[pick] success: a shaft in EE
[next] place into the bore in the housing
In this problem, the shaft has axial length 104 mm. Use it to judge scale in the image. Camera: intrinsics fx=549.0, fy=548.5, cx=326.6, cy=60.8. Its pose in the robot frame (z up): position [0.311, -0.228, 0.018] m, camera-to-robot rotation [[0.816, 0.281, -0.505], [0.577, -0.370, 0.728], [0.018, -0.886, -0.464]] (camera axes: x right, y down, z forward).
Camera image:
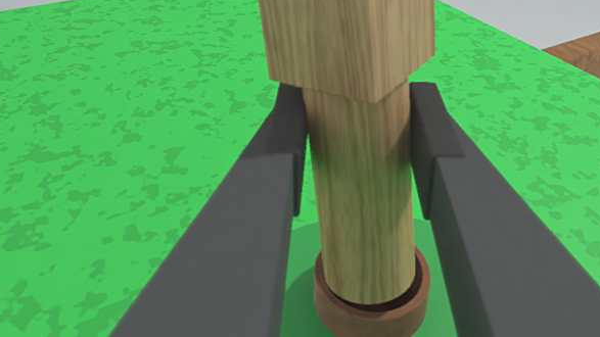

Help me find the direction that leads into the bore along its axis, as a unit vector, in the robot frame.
[0.00, 0.00, -1.00]

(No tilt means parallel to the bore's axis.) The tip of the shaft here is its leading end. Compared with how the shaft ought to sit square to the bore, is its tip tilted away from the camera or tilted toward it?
Toward it

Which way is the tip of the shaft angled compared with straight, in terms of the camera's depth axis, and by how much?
Toward the camera, 5°

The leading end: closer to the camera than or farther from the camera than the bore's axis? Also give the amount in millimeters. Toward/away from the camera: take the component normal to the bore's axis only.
closer, 4.0 mm

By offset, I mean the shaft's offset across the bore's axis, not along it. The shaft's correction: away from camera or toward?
Away from the camera.

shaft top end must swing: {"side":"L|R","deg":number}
{"side":"R","deg":7}

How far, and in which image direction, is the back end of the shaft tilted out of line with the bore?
7° to the left

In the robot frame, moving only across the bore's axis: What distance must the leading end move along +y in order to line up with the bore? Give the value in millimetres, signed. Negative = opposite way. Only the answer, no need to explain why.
+4.0

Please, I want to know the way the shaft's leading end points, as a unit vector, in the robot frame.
[0.14, -0.02, -0.99]

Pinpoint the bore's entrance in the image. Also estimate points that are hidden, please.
[372, 268]

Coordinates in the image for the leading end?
[369, 268]

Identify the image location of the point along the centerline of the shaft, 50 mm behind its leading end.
[359, 134]

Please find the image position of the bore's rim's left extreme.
[322, 262]

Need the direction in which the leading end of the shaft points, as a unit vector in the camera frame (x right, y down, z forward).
[0.09, 0.92, 0.38]

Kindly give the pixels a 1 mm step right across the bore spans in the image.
3.0

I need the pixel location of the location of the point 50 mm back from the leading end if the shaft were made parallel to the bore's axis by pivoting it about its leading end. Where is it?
[378, 143]

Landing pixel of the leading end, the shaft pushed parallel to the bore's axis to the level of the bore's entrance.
[368, 278]

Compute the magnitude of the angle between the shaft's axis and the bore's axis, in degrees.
8°
